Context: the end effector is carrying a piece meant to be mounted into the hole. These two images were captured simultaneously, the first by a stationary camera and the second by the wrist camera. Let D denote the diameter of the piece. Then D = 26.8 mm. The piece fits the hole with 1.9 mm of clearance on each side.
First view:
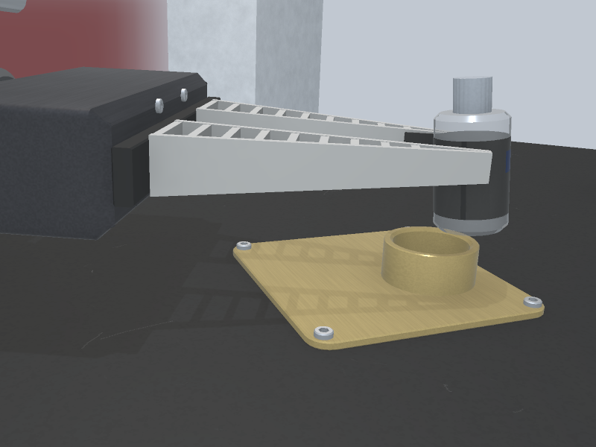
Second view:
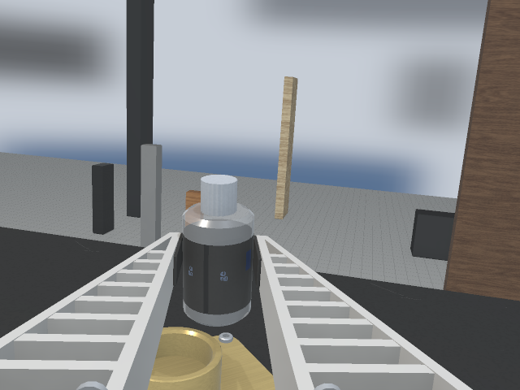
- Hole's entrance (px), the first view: (431, 240)
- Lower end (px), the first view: (470, 227)
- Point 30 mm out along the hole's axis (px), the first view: (438, 166)
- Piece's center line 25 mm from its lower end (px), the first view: (471, 160)
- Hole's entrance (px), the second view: (172, 350)
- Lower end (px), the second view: (217, 310)
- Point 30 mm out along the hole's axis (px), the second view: (174, 276)
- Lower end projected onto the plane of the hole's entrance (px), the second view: (216, 335)
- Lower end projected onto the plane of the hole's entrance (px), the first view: (466, 255)

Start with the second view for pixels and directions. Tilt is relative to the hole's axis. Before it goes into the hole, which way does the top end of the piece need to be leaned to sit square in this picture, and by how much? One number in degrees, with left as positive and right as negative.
-2°

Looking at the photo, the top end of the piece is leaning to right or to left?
left

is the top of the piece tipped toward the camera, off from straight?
yes

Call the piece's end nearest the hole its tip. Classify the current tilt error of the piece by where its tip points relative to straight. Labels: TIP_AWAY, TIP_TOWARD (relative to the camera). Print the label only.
TIP_AWAY

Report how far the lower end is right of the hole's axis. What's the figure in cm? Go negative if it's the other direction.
1.68

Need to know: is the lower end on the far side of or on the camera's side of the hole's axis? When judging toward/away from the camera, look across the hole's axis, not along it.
Far side

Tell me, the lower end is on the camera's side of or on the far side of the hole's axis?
Far side

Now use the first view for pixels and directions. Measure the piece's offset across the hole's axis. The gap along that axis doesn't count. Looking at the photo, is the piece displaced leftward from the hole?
No

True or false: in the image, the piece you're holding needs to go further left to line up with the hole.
True

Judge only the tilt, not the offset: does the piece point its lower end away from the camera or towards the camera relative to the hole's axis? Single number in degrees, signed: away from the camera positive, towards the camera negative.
-1
